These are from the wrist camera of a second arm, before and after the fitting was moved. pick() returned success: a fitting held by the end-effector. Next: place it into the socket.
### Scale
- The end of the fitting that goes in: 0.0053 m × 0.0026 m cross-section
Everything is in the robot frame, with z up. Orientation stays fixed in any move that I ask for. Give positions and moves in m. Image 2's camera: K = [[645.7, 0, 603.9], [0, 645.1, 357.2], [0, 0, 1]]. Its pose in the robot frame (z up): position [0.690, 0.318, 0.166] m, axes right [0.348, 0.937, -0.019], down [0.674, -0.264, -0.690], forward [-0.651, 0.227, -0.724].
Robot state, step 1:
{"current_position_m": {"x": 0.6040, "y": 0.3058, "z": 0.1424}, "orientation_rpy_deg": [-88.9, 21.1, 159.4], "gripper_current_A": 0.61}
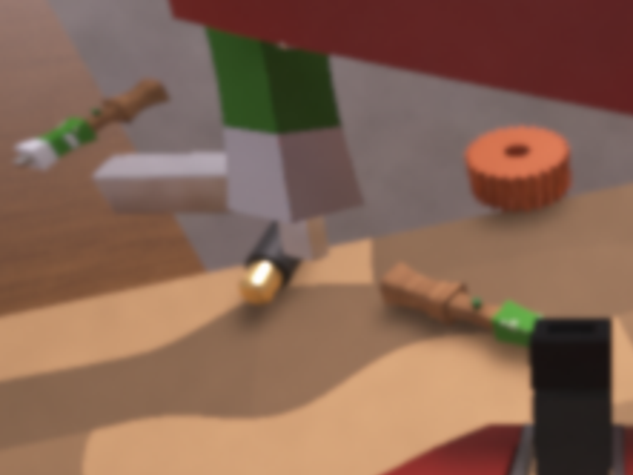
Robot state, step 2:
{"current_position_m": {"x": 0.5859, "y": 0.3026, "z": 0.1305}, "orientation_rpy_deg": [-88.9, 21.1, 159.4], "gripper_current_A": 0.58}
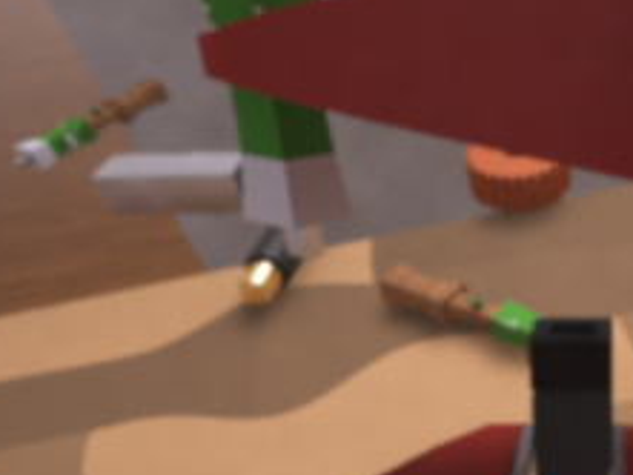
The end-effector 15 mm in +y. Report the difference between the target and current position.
{"x": 0.0000, "y": 0.0150, "z": 0.0000}

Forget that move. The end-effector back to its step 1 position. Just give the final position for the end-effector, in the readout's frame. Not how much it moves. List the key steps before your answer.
Now at {"x": 0.5859, "y": 0.3026, "z": 0.1305}
Move by {"x": 0.0181, "y": 0.0032, "z": 0.0119}
x: 0.5859 + 0.0181 = 0.6040
y: 0.3026 + 0.0032 = 0.3058
z: 0.1305 + 0.0119 = 0.1424
Answer: {"x": 0.6040, "y": 0.3058, "z": 0.1424}
